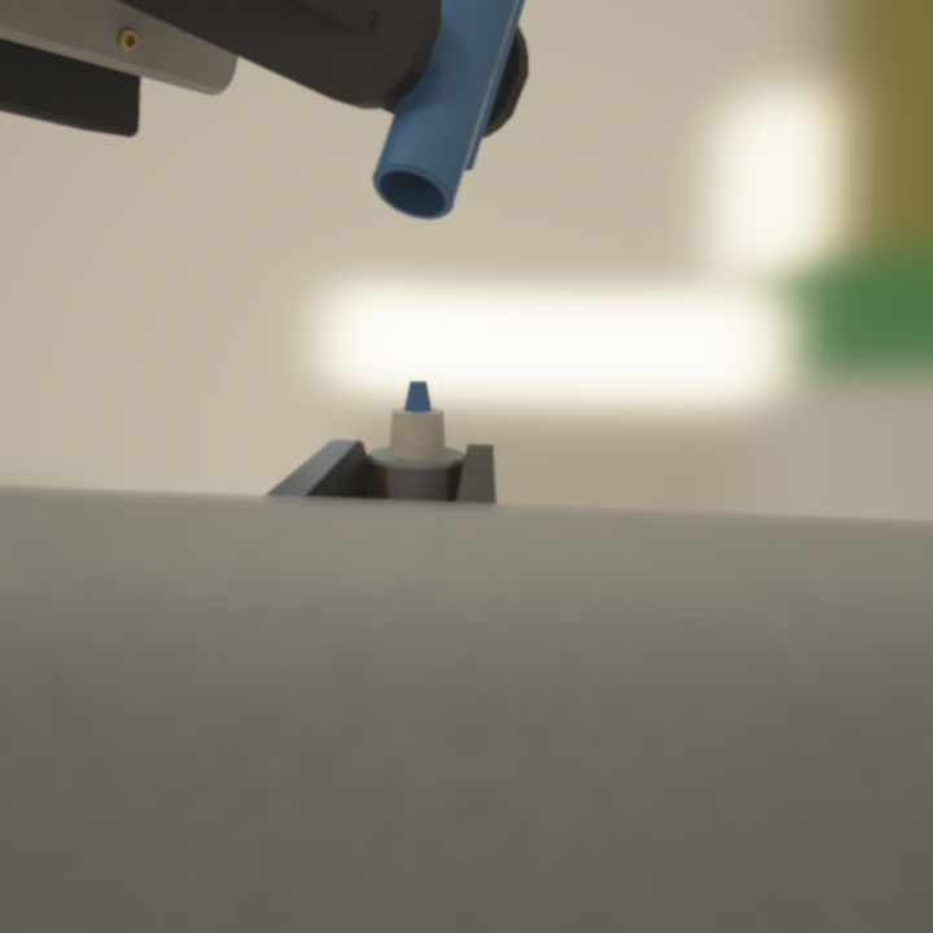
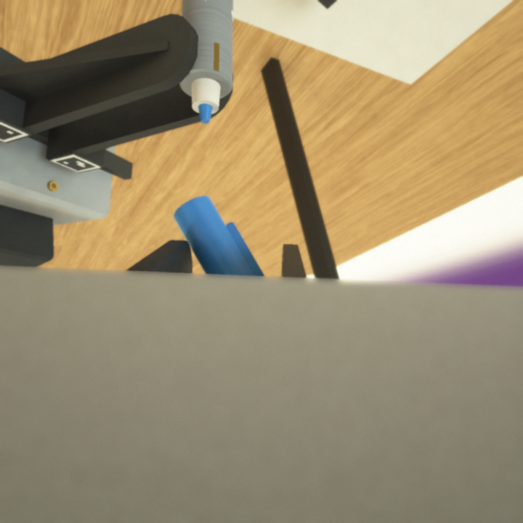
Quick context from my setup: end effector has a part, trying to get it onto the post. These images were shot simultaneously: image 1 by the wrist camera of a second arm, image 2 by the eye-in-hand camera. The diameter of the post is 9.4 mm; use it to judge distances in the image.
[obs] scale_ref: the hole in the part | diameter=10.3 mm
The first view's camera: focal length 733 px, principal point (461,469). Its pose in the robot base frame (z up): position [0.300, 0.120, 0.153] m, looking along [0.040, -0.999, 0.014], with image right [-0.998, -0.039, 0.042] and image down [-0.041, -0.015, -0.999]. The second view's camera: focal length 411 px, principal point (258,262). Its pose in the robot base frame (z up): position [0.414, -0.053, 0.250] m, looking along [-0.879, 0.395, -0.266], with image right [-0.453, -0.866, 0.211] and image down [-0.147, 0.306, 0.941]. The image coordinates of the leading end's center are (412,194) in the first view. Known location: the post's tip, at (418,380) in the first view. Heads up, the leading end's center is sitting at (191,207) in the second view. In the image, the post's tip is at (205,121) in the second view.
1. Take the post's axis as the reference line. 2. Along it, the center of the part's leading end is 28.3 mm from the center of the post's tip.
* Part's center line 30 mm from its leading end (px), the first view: (465,35)
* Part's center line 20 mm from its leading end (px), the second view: (222,262)
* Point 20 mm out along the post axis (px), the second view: (203,180)
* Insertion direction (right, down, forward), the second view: [0.00, -0.99, 0.17]
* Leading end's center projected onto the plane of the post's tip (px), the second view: (194,122)
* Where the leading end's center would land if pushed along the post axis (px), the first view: (410,383)
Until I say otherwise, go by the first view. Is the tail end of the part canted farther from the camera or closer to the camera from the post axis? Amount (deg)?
Farther, 26°
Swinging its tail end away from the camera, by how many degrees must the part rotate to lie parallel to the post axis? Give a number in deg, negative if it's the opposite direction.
-26
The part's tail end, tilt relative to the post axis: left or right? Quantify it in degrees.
Right, 16°
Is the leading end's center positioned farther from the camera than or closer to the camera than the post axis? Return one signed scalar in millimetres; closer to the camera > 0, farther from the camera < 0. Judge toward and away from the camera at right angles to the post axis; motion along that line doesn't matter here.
3.6
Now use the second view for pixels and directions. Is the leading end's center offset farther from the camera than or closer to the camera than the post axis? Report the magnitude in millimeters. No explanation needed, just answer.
Farther, 1.4 mm
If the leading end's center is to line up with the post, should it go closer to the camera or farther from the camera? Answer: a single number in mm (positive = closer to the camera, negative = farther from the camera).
1.4
